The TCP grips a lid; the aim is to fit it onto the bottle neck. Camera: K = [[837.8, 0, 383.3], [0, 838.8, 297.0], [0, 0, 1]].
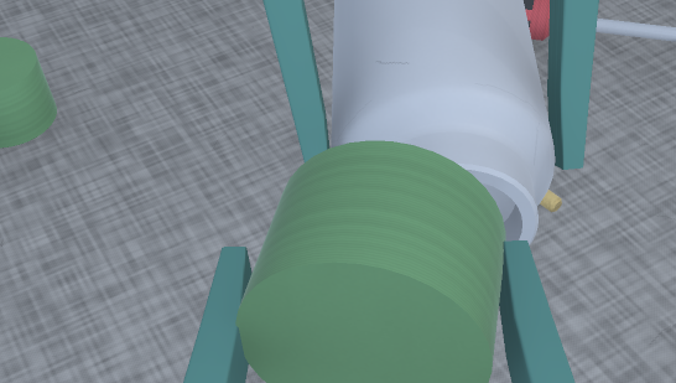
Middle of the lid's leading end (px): (391, 231)
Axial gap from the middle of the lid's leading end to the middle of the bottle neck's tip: 13.1 mm
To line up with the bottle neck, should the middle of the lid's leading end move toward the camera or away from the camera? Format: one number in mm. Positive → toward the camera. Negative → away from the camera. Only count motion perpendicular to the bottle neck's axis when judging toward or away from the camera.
-16.1
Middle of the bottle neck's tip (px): (447, 232)
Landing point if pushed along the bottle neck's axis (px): (389, 180)
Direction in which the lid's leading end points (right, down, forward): [0.17, -0.74, 0.66]
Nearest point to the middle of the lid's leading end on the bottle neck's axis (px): (452, 282)
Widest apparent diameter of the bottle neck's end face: 174 px
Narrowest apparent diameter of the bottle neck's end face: 115 px
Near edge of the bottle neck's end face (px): (446, 169)
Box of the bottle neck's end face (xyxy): [361, 169, 535, 285]
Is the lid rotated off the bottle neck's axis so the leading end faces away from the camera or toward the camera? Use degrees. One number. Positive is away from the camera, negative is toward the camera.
6
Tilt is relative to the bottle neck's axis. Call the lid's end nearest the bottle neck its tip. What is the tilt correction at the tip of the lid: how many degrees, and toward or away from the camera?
6° toward the camera
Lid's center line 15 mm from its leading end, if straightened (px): (393, 298)
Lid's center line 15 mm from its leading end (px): (376, 292)
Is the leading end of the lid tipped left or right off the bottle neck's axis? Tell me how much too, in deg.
11 deg right
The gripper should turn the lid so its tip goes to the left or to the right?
So the tip goes to the left.
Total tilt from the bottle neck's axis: 12 deg
